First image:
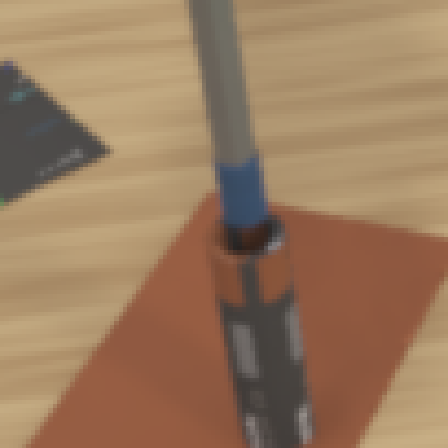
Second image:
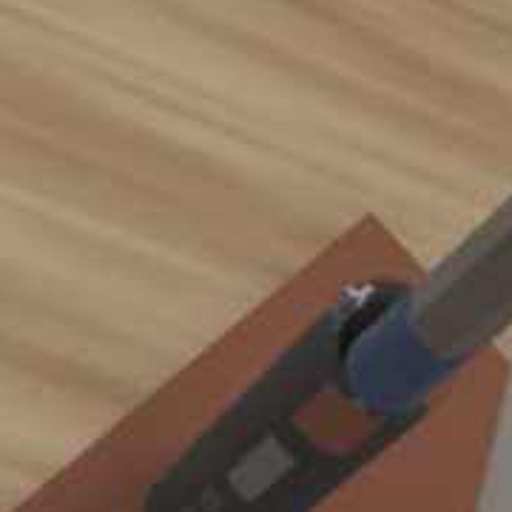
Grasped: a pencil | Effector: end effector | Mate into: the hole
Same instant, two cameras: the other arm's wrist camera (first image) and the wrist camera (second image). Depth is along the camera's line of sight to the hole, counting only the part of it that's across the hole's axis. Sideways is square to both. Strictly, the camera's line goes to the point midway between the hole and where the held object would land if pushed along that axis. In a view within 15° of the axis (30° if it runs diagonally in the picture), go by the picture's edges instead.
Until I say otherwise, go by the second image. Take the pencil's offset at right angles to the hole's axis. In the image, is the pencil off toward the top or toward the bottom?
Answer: Bottom

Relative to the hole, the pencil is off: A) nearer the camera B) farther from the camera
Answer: A

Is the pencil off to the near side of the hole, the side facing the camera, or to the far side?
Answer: near

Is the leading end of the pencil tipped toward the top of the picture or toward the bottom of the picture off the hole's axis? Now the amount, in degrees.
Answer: 0°

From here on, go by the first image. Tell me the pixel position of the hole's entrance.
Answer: (245, 234)

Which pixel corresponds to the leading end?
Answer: (245, 216)

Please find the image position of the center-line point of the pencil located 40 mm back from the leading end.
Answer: (214, 26)

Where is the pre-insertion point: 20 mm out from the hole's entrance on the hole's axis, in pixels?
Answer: (230, 144)

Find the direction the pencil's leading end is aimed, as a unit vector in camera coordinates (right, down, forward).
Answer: [0.05, 0.76, 0.65]

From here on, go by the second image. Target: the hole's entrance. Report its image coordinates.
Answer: (391, 348)

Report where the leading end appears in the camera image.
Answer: (382, 375)

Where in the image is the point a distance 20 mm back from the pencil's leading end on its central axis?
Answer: (473, 294)

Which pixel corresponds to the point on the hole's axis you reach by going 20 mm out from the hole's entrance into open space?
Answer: (481, 266)

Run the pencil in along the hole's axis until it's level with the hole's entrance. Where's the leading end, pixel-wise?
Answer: (377, 380)

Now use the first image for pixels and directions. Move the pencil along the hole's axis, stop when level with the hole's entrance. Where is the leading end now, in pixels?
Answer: (246, 221)

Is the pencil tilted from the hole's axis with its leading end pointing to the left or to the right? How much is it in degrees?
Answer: 0°

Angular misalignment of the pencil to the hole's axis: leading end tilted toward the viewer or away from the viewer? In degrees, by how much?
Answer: 0°

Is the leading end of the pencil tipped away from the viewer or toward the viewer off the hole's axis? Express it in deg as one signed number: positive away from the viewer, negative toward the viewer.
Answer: 0
